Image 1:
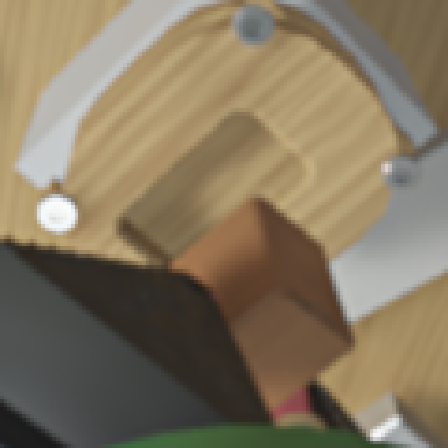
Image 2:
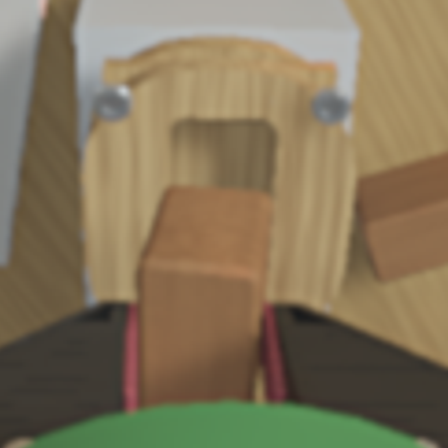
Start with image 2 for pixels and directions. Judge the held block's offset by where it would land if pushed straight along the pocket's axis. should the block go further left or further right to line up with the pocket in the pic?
further right
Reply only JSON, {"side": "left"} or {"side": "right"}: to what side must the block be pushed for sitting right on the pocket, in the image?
{"side": "right"}
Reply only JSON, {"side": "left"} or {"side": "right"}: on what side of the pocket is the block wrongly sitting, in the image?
{"side": "left"}
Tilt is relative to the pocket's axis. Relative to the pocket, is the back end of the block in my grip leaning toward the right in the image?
No
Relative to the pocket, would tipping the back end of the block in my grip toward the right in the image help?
Yes
